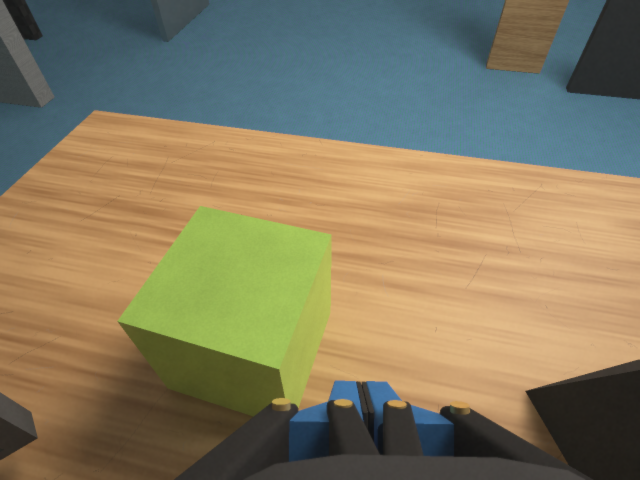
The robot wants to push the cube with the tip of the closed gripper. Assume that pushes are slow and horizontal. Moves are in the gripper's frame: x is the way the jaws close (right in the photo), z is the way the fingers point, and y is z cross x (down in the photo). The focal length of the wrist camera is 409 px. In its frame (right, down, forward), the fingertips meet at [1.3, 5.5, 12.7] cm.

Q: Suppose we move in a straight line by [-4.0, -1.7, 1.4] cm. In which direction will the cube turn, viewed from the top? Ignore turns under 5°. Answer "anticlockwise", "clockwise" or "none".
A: clockwise

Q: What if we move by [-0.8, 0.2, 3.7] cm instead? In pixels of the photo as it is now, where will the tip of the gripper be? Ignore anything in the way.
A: [334, 384]
